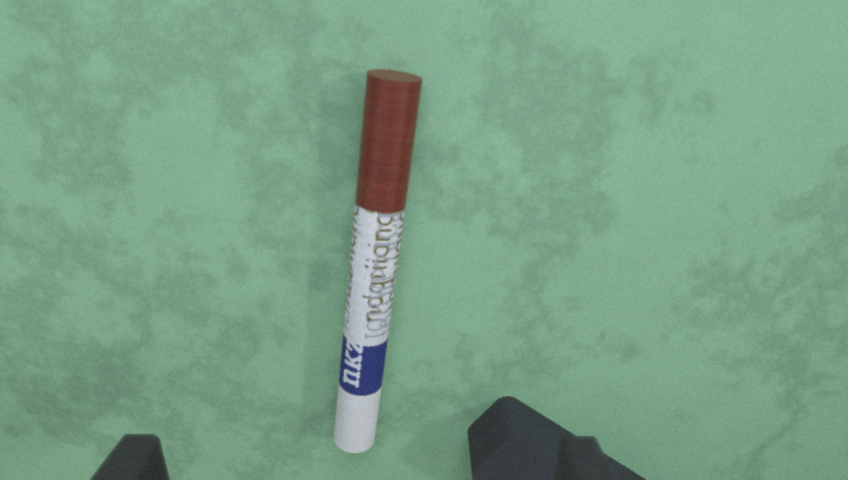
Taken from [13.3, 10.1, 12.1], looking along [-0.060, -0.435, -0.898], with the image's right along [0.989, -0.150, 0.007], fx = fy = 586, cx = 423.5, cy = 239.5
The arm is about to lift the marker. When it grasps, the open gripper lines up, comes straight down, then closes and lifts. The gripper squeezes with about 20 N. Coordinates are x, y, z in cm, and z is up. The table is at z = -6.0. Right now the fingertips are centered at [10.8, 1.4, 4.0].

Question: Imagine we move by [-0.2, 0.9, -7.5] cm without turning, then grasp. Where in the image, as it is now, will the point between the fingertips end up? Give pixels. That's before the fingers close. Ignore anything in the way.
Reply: [370, 255]

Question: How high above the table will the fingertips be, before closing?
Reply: 2.6 cm

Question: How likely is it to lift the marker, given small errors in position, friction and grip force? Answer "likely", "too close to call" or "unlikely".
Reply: unlikely
